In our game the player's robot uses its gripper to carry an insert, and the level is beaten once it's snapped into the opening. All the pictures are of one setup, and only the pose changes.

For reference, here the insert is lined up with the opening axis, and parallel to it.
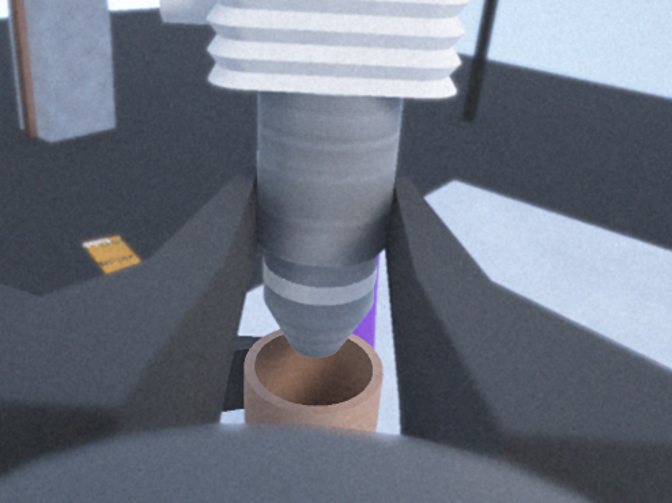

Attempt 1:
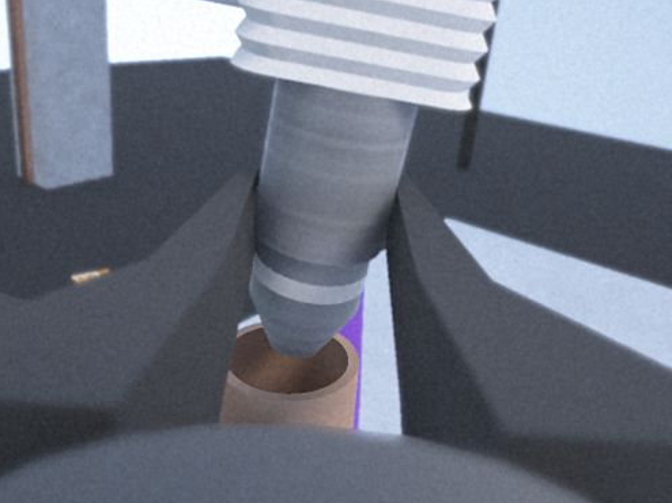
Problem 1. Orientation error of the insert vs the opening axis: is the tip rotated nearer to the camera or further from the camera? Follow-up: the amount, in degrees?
Further, 3°

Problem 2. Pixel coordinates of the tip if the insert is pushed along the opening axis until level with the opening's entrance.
(293, 352)

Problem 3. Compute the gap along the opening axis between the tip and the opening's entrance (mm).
2.6 mm

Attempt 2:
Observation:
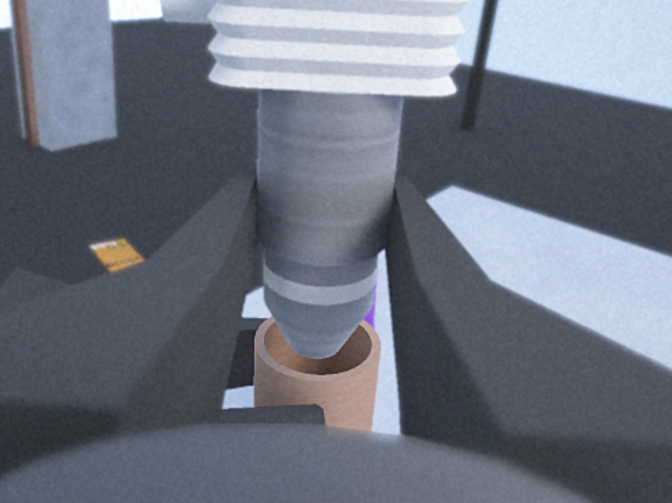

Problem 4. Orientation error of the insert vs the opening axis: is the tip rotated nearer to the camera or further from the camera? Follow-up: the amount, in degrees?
0°

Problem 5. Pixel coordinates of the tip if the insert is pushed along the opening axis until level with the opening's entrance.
(313, 379)

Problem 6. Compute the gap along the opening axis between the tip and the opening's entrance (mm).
9.4 mm

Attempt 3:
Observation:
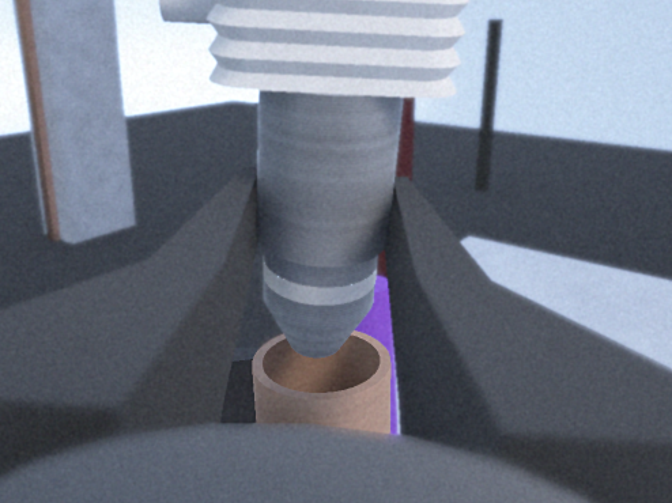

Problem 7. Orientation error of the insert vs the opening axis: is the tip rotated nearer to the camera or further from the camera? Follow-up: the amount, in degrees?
Further, 8°

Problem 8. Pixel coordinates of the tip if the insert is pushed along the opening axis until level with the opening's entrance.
(316, 364)

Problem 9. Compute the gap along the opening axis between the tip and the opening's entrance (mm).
5.2 mm

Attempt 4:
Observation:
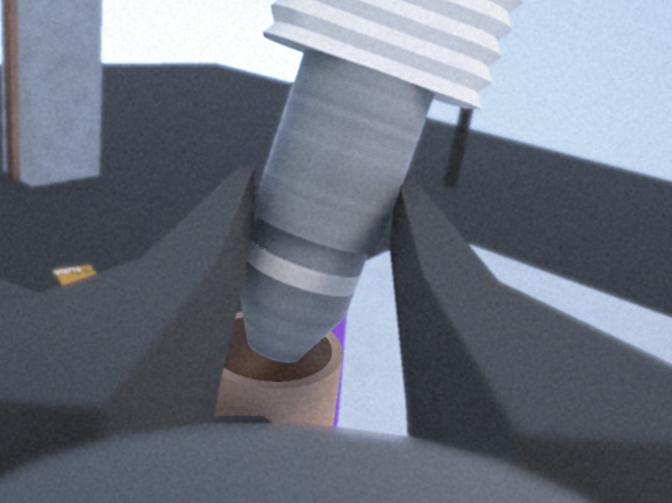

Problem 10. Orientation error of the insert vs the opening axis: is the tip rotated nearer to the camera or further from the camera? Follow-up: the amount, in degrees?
Nearer, 10°

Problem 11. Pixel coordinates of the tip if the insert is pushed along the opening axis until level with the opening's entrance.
(272, 359)

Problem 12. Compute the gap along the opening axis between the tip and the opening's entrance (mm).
2.3 mm

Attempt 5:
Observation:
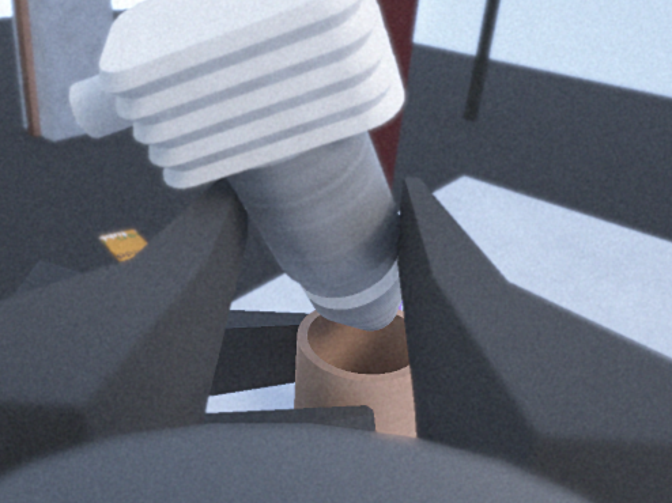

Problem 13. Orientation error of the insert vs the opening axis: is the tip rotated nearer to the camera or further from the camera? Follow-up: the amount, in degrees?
Further, 22°

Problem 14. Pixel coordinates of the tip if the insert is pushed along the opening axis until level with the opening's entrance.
(371, 330)

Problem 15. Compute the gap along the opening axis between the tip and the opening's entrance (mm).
5.4 mm

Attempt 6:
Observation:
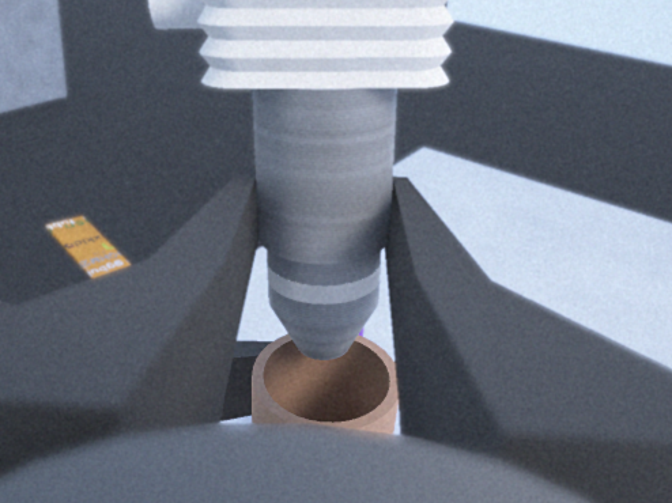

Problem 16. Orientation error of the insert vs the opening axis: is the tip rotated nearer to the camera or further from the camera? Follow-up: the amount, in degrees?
Nearer, 5°

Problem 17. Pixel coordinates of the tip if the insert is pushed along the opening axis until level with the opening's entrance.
(323, 351)

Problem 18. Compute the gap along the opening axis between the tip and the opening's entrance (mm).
1.6 mm

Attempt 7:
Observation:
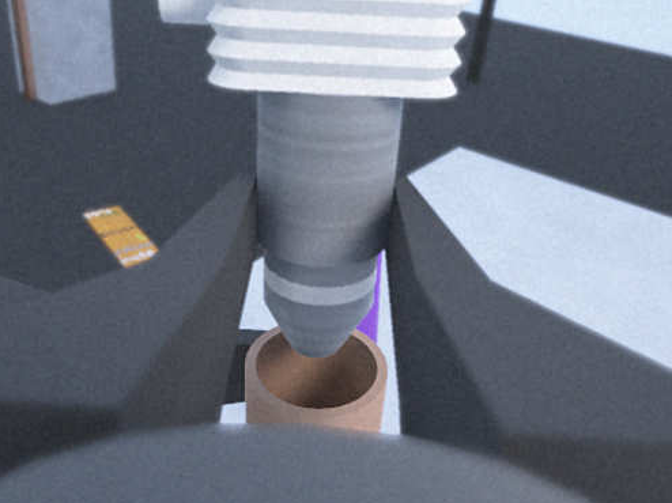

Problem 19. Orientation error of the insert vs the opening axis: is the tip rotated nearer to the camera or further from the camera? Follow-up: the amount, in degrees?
Nearer, 3°

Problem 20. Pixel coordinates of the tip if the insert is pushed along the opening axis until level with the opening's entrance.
(314, 353)

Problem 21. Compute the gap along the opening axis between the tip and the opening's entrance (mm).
3.1 mm
